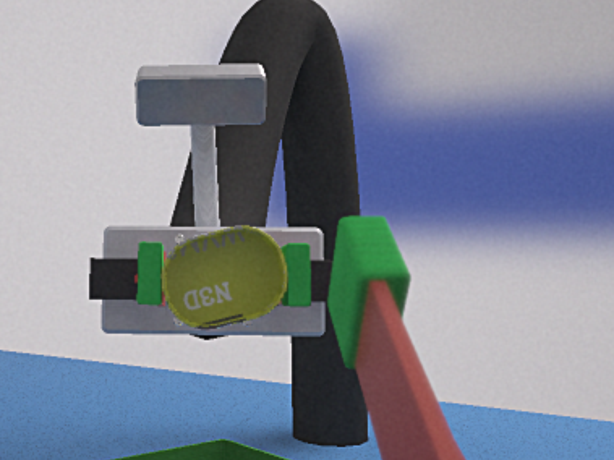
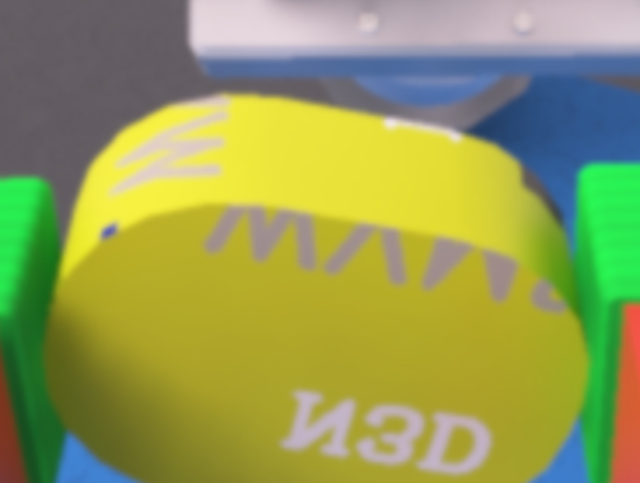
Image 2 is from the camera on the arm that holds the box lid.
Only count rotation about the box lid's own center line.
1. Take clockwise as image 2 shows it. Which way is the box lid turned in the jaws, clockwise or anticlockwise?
Clockwise
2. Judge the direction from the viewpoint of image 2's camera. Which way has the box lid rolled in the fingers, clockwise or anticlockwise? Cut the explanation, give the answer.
Clockwise
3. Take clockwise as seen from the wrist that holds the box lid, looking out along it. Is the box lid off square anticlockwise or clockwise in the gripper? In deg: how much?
Clockwise, 14 deg
